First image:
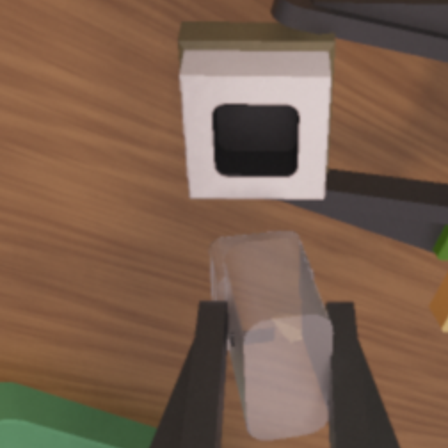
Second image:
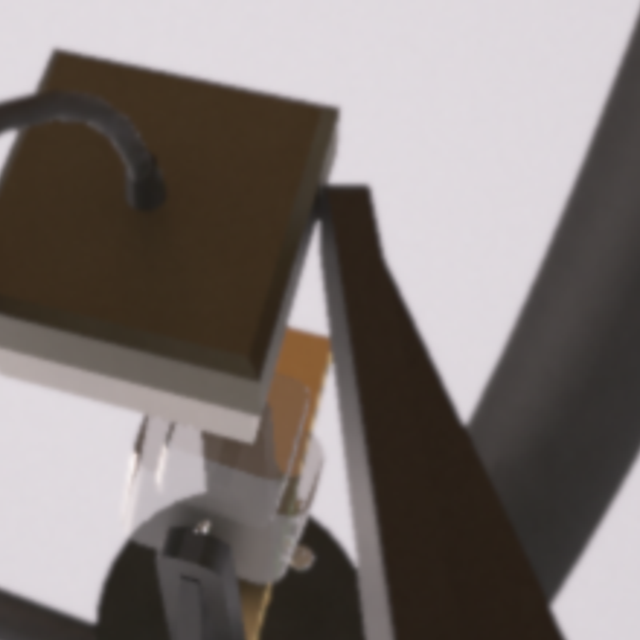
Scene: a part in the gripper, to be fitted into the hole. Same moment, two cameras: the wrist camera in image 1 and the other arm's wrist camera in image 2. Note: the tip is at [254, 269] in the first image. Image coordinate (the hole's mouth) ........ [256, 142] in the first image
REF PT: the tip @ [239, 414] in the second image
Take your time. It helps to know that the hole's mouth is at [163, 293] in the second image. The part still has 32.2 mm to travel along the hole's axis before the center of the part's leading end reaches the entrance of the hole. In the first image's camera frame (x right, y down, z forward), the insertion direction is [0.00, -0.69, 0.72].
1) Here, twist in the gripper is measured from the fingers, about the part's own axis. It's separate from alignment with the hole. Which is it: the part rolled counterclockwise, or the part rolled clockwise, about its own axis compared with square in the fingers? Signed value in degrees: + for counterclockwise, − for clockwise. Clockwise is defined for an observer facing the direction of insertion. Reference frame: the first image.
1

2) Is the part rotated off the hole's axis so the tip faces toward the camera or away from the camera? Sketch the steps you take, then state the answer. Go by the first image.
Tip at [254, 269]
30 mm back along its center line: [284, 367]
If it were straight, that would be at [250, 384]
The difference has a component of 14.6 px toward the camera
At about 3.8 px/mm, that's 14.6 / 3.8 = 3.8 mm
Its back end leans asin(3.8 / 30) = 7° that way, so its tip points away from the camera
Final answer: Away

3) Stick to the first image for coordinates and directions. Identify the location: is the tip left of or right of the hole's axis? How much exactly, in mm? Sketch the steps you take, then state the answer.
Tip at [254, 269], hole at [256, 142]
Gap along the axis ≈ 32.2 mm
Pushed straight in, it lands at [258, 175]
Its miss has a component of 3.6 px right
Scale that way ≈ 4.46 px/mm
Offset = 3.6 / 4.46 = 0.8 mm
Final answer: Right, 0.8 mm

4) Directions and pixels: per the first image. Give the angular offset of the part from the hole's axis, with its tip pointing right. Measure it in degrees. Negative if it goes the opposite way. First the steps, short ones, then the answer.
Tip at [254, 269]
30 mm back along its center line: [284, 367]
If it were straight, that would be at [250, 384]
The difference has a component of 33.2 px right
At about 5.78 px/mm, that's 33.2 / 5.78 = 5.7 mm
Its back end leans asin(5.7 / 30) = 11° that way, so its tip points left
Final answer: -11

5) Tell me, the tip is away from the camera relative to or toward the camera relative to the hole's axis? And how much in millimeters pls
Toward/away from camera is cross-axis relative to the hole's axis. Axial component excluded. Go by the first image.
Away, 9.0 mm
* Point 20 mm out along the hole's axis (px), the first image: [253, 196]
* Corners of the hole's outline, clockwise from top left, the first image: [212, 104], [298, 105], [296, 176], [216, 176]
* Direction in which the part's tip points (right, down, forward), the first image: [-0.20, -0.59, 0.78]
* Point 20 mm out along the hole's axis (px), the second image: [173, 360]
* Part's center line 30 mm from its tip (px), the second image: [212, 511]
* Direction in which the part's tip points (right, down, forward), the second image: [0.09, -0.65, -0.76]
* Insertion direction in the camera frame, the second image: [-0.08, -0.53, -0.85]
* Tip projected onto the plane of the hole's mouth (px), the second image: [233, 314]

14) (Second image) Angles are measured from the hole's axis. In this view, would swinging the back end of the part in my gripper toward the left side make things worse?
Yes

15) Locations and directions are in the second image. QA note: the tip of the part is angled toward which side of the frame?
Right
